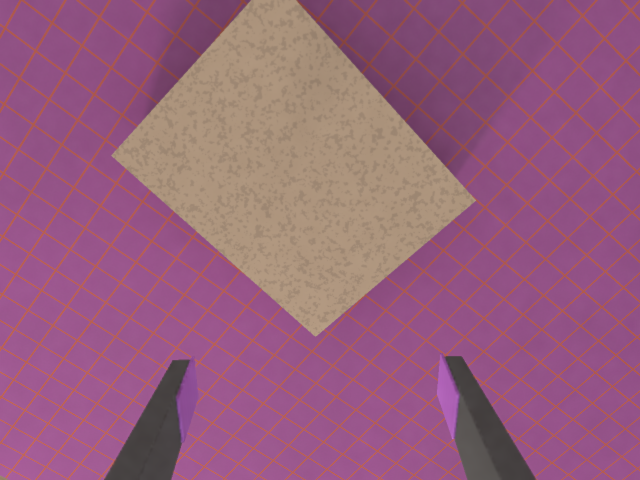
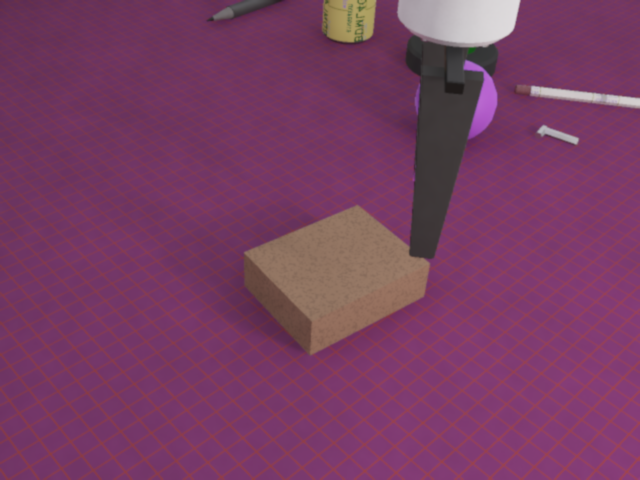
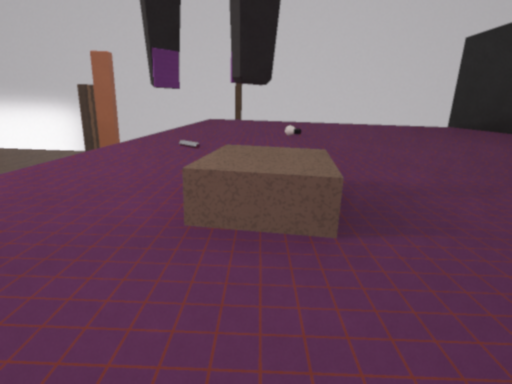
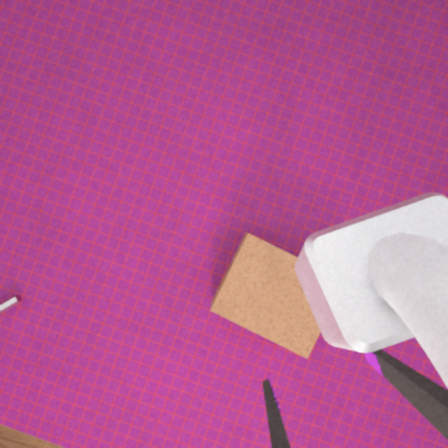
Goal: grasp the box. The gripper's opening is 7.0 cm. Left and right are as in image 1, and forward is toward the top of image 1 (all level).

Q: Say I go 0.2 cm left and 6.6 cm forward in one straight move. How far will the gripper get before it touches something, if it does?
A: All the way
